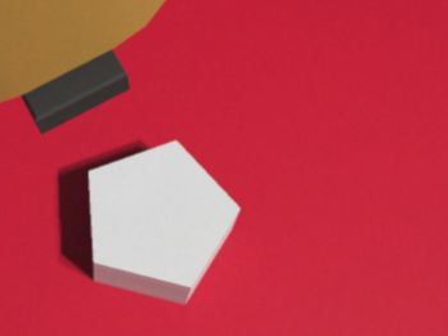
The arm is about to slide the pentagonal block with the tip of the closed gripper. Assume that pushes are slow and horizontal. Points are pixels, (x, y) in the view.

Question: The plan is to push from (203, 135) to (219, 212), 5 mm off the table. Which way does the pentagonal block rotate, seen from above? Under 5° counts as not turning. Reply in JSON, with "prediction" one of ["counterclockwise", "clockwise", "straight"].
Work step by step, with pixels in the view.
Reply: In the view, it goes mostly down.
The center of mass is at (156, 223). Projected to the push's height, it's at (155, 228).
The push's line passes right of the center of mass.
Pushing down, right of the center of mass, turns it clockwise.
Answer: {"prediction": "clockwise"}
